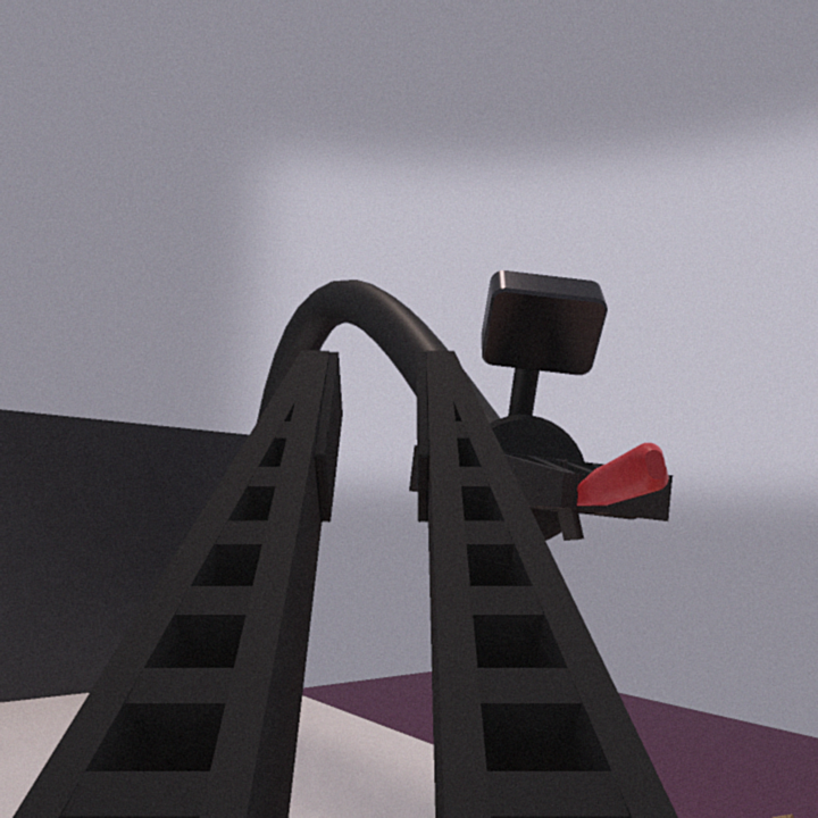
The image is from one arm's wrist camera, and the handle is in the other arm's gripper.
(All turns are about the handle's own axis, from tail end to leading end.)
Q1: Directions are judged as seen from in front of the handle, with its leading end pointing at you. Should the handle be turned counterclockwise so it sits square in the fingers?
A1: No
